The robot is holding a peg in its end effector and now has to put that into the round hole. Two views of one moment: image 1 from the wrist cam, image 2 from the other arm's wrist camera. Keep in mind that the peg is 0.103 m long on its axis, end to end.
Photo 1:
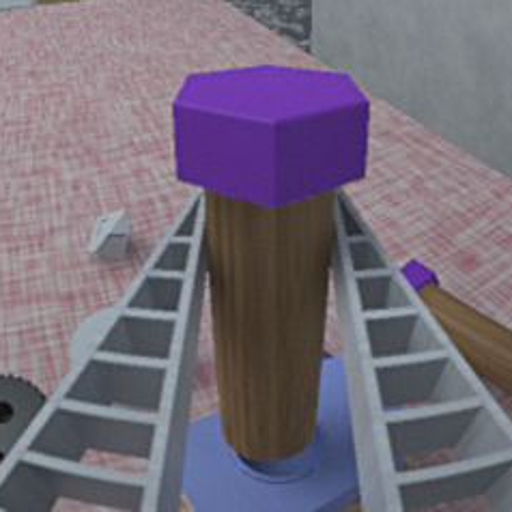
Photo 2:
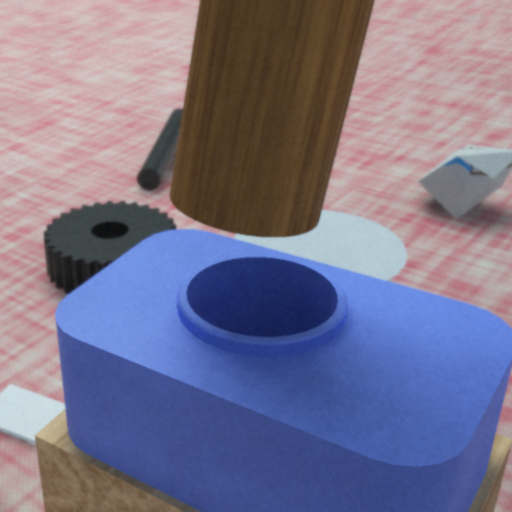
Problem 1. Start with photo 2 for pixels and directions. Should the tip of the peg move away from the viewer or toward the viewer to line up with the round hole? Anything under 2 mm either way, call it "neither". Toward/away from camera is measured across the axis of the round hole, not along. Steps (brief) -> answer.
Photo 2: bottom at (243, 205), round hole at (260, 293)
Photo 1: bottom at (268, 426), round hole at (278, 440)
Let g be the gap along the axis, d the offset away from photo 2's camera, and s the offset to the right in photo 2
s ≈ -3.7 mm
In photo 2 it looks 15.4 mm out along the axis: 0.84 g + 0.54 d + 0.01 s = 15.4
In photo 1 it looks -2.9 mm across the axis (right is positive): -0.87 d + 0.49 s = -2.9
Solving: g = 17.6 mm, d = 1.2 mm
Answer: neither

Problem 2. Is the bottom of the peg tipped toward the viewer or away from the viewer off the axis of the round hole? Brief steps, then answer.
If it were straight, the peg would be seen about 64° from end-on
It's seen about 69° from end-on
Its back end leans 69 - 64 = 5° away from the viewer, so its bottom points toward the viewer
Answer: Toward

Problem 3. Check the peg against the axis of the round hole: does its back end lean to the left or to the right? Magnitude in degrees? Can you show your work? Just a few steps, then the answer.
Bottom at (243, 205)
30 mm back along its center line: (278, 31)
If it were straight, that would be at (249, 33)
The difference has a component of 29.9 px to the right
At about 6.47 px/mm, that's 29.9 / 6.47 = 4.6 mm
Its back end leans asin(4.6 / 30) = 9° that way, so its bottom points to the left
Answer: 9° right
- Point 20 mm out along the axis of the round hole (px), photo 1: (279, 415)
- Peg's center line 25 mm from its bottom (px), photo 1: (268, 375)
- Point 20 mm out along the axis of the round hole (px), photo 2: (265, 195)
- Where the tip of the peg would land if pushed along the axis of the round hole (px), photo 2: (240, 289)
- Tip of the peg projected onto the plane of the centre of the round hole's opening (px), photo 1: (268, 446)
